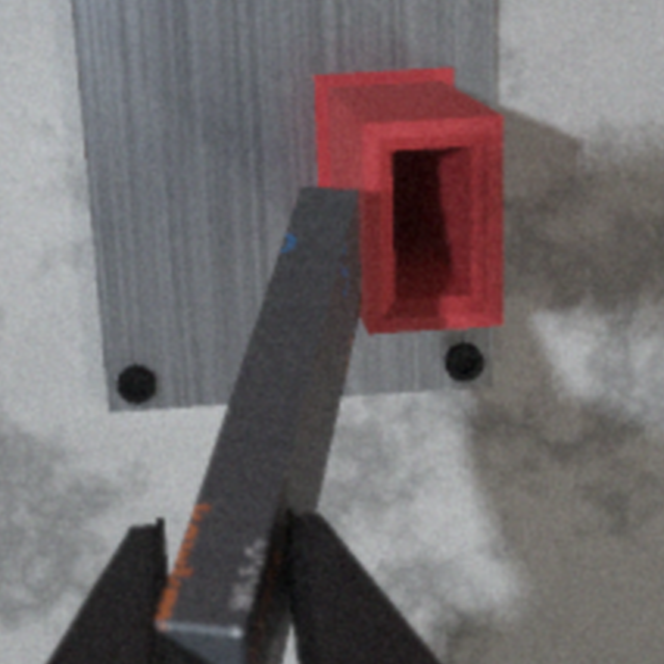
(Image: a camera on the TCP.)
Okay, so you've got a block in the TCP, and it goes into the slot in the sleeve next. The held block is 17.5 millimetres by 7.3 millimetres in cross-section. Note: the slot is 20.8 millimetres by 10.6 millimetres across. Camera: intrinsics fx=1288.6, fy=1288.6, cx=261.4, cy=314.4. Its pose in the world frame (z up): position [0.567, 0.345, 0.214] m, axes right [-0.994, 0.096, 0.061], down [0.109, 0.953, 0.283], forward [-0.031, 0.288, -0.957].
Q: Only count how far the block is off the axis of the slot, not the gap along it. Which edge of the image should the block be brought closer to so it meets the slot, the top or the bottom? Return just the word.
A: top
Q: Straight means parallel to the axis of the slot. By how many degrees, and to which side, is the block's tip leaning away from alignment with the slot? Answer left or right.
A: 14.0 degrees, right
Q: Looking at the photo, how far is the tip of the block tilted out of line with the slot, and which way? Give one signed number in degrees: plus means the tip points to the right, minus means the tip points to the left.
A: 14.0°
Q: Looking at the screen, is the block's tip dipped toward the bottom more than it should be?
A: No
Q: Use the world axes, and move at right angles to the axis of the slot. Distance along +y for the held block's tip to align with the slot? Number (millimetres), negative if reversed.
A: 1
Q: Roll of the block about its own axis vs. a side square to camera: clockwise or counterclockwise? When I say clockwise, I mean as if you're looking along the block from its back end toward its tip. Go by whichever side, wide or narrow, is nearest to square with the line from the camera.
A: Counterclockwise
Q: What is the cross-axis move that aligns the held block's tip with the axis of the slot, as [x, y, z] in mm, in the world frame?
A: [-14.5, 0.6, 0.0]
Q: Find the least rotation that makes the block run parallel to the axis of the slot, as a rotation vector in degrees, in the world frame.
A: [16, -16, 0]
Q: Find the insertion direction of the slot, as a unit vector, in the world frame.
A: [0.00, 0.00, -1.00]
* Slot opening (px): (434, 227)
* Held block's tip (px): (332, 245)
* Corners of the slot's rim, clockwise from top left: (393, 153), (473, 148), (473, 299), (396, 304)
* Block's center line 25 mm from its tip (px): (302, 358)
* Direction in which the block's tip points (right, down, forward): [0.18, -0.56, 0.81]
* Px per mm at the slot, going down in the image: 7.3
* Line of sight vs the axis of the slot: 16.8 degrees
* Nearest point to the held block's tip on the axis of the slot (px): (443, 238)
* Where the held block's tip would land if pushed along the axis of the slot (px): (327, 234)
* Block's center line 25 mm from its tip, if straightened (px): (358, 298)
